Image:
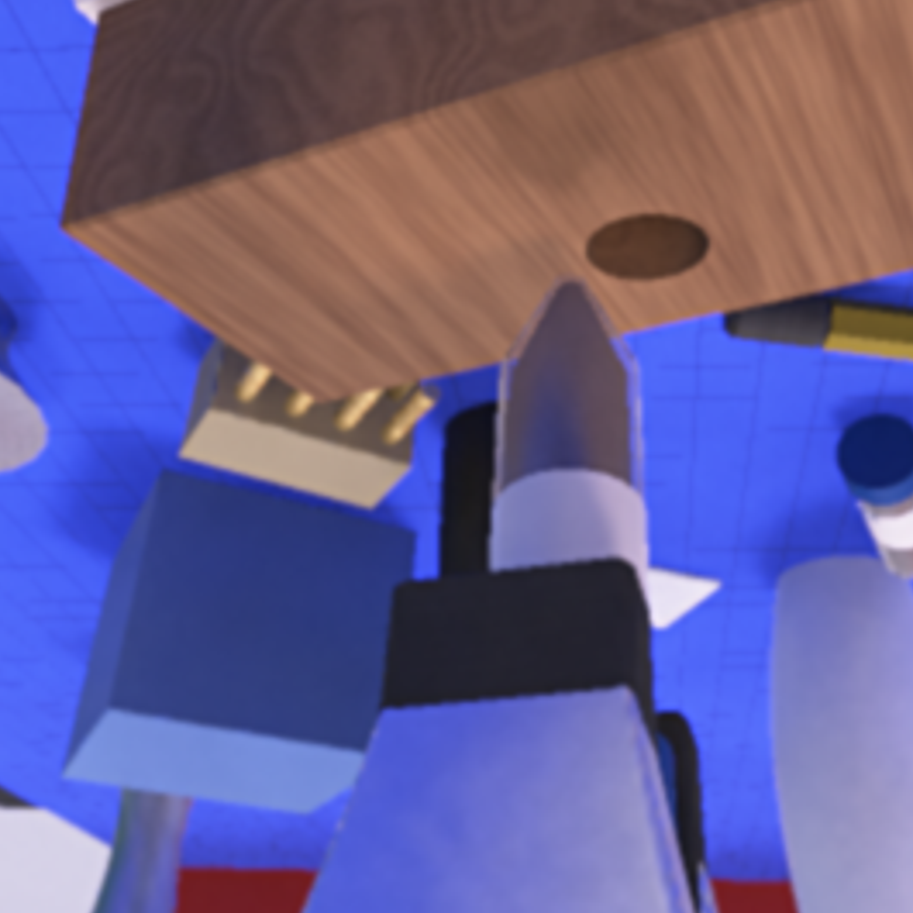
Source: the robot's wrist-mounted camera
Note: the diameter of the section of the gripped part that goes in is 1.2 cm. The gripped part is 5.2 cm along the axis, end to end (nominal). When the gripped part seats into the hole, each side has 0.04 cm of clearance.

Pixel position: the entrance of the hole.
(647, 248)
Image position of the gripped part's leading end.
(570, 284)
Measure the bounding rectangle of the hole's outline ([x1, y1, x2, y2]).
[584, 213, 709, 280]
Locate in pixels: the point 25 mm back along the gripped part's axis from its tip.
(569, 509)
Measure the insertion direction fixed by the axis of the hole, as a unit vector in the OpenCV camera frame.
[-0.01, -0.90, 0.43]
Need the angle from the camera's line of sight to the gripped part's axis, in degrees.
46°
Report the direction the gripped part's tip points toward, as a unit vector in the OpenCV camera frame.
[0.02, -0.77, 0.63]
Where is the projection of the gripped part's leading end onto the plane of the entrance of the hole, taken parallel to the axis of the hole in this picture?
(567, 203)
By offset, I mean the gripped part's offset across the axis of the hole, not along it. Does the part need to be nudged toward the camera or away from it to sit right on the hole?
Away from it
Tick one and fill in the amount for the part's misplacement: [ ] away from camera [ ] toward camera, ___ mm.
Toward camera, 8.9 mm
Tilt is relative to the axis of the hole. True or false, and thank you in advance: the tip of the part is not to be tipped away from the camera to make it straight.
True
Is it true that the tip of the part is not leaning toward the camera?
Yes
